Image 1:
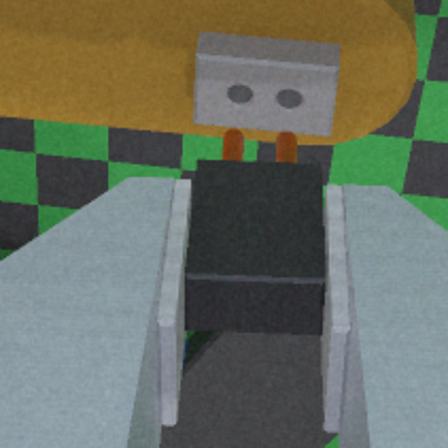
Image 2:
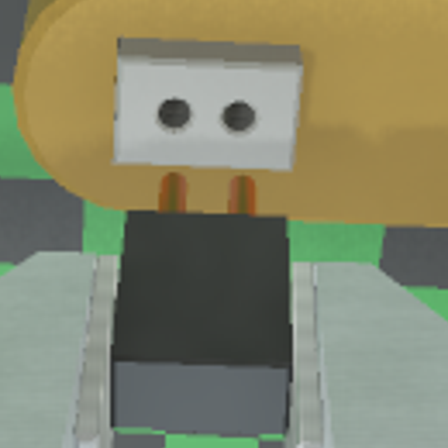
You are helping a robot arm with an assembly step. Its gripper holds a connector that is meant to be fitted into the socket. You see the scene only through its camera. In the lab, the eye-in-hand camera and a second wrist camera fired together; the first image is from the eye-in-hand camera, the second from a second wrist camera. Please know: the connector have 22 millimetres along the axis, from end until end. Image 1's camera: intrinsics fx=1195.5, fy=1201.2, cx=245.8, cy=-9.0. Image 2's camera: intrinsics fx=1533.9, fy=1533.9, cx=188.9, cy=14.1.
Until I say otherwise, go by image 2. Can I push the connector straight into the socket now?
Not yet. Tilt the connector's rear end 3° right and 6° closer to the camera, pivoting on its tip. Turn it 2° clockwise, as seen from its rear end. Shift the connector 1.7 mm closer to the camera. Then slide it straight in.
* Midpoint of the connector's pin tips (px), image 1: (260, 138)
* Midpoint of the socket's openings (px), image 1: (264, 98)
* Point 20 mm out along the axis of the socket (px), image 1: (248, 246)
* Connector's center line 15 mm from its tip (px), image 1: (256, 244)
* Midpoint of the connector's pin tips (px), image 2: (208, 184)
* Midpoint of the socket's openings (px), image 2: (206, 116)
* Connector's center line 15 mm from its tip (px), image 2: (203, 318)
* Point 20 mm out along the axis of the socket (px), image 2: (215, 253)
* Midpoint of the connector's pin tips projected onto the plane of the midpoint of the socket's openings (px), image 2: (205, 135)
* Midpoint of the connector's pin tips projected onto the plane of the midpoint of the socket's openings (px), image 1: (265, 85)
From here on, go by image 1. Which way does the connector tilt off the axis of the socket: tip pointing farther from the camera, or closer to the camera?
Farther
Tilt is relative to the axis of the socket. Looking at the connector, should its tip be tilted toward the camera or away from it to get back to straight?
toward
